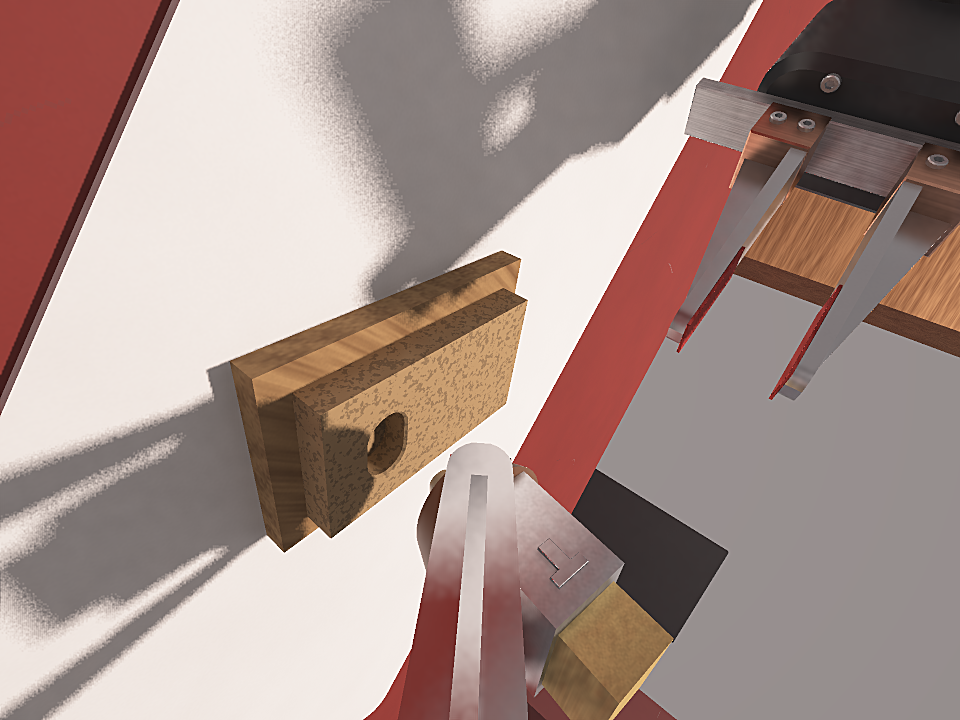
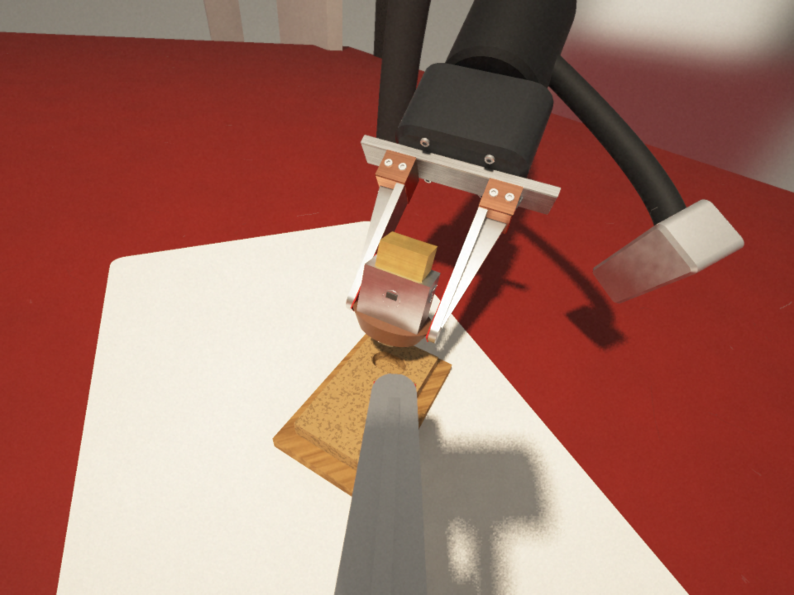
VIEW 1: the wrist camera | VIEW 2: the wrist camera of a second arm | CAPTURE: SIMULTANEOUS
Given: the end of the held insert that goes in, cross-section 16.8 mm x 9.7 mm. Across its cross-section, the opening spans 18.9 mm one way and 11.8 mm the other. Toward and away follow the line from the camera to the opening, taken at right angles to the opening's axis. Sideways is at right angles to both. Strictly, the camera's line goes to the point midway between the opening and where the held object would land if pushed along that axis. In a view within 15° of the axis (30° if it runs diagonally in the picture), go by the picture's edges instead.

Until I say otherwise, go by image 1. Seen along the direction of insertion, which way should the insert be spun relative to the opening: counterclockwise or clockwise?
It should be spun clockwise.
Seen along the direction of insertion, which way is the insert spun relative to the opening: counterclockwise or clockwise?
It's spun counterclockwise.
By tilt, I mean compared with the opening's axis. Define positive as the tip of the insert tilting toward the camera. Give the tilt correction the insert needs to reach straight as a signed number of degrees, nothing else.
7
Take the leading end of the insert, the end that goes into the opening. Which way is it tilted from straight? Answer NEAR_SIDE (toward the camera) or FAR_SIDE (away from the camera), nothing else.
FAR_SIDE
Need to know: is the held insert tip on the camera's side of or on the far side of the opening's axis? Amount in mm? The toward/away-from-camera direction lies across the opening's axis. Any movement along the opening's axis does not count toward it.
Far side, 3 mm
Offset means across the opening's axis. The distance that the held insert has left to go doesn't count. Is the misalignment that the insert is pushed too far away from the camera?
Yes
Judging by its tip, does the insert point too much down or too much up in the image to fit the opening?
up
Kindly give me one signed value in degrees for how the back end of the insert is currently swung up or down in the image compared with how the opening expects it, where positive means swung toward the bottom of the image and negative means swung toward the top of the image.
+9°
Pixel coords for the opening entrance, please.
[388, 445]
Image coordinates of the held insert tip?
[439, 485]
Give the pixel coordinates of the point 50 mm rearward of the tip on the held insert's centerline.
[608, 670]
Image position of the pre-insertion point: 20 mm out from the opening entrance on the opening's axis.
[449, 492]
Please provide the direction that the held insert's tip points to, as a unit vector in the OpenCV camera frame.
[-0.64, -0.51, 0.57]
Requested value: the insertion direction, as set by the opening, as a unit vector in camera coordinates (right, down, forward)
[-0.77, -0.45, 0.44]
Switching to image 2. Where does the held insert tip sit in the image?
[386, 341]
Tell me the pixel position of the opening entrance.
[389, 361]
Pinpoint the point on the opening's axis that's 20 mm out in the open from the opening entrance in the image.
[392, 336]
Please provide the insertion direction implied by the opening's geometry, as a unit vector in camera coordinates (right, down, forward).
[-0.09, 0.76, 0.64]
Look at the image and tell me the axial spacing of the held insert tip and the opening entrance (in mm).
16 mm
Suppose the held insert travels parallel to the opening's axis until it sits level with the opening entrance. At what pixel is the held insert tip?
[384, 361]
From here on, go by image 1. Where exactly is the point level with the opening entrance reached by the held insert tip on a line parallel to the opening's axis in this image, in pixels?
[392, 449]
